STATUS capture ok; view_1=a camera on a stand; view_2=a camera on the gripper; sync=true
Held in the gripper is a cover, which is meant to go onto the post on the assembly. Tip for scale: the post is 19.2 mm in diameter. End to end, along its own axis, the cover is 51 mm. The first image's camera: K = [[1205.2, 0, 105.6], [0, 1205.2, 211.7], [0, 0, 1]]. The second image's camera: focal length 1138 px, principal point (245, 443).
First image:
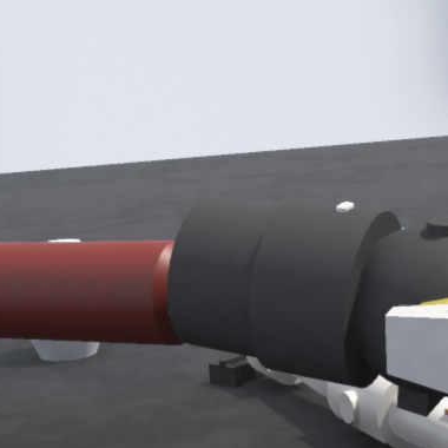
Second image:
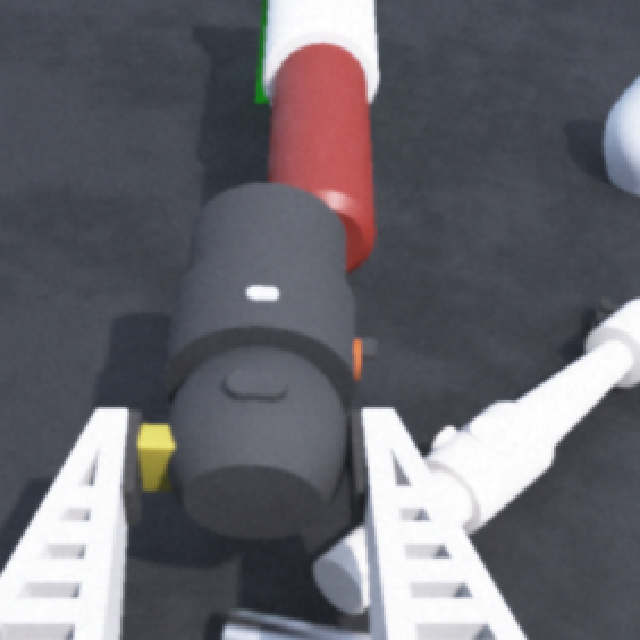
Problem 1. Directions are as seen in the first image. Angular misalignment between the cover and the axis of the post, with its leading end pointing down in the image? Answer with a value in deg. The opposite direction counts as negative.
-8

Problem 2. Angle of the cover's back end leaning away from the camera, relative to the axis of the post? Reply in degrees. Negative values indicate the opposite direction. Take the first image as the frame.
2

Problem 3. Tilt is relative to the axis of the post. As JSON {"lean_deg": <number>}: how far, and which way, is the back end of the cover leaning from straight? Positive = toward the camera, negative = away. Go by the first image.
{"lean_deg": -2}

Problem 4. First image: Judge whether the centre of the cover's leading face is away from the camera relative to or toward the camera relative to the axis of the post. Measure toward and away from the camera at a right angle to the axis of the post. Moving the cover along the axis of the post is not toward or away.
Toward

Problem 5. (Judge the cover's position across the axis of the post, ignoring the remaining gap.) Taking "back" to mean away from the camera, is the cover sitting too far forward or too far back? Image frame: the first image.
too far forward

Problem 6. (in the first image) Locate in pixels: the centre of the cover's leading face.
(201, 271)

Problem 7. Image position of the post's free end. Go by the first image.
(188, 293)

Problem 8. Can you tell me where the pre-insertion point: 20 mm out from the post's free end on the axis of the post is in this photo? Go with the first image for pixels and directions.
(290, 294)

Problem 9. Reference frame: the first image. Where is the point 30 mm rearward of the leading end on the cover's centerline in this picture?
(369, 298)

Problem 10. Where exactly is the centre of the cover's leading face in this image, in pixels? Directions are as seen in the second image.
(268, 240)

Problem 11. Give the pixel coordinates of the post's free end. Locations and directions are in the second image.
(319, 244)

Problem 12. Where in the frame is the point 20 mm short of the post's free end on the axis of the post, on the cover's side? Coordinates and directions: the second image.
(319, 318)

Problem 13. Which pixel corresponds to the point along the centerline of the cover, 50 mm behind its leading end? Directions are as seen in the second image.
(253, 495)

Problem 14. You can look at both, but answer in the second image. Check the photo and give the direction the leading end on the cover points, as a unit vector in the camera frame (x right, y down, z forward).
[0.06, -0.82, 0.58]

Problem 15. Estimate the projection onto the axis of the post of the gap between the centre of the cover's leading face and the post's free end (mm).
8 mm

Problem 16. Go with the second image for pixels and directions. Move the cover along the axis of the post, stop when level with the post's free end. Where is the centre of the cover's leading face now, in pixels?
(270, 212)

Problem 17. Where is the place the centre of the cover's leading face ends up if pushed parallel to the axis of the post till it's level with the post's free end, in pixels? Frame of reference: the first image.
(161, 270)
